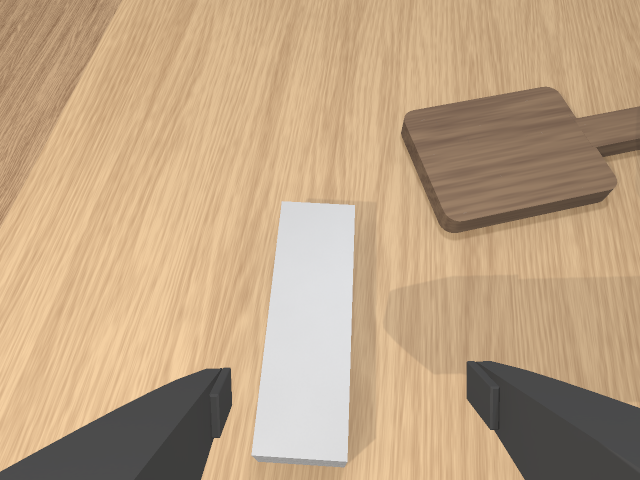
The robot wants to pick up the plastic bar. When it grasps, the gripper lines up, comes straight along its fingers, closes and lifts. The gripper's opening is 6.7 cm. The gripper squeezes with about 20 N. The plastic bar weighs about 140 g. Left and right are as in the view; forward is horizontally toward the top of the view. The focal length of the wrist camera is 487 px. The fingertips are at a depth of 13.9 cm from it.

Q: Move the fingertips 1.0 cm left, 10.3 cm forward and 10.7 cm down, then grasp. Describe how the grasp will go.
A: It's held firmly, and lifts cleanly.

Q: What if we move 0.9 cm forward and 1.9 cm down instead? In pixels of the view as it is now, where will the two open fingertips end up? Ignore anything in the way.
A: (243, 372) and (446, 366)

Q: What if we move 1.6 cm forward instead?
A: (236, 332) and (458, 327)

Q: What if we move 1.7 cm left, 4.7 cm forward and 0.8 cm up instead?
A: (188, 228) and (398, 224)
